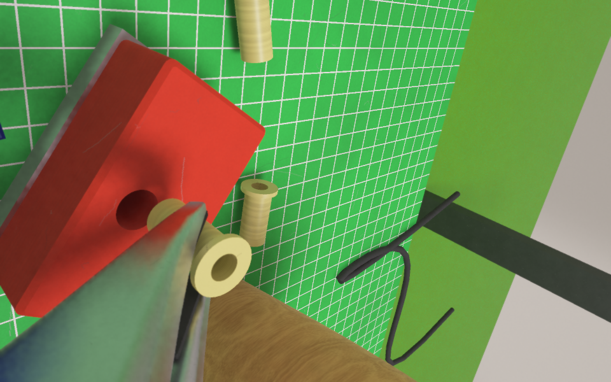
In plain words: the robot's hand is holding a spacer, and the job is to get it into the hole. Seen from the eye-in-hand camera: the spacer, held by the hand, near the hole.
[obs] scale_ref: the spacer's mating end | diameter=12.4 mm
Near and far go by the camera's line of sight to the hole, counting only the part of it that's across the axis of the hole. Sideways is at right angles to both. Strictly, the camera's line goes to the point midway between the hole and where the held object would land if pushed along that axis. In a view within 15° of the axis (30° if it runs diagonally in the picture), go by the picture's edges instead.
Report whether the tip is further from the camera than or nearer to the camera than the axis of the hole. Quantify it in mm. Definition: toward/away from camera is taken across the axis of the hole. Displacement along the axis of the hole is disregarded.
Further, 2 mm
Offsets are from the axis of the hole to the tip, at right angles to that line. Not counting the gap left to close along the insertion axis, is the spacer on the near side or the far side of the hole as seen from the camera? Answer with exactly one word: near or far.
far
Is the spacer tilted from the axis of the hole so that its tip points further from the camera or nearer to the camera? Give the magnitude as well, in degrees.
0°
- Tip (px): [167, 218]
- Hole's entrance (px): [137, 210]
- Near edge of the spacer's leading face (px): [154, 206]
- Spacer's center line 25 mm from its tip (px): [217, 261]
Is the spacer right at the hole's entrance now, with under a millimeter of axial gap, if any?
No
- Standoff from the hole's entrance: 10 mm
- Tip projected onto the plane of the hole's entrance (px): [150, 204]
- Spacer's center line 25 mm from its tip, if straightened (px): [219, 260]
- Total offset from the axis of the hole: 4 mm
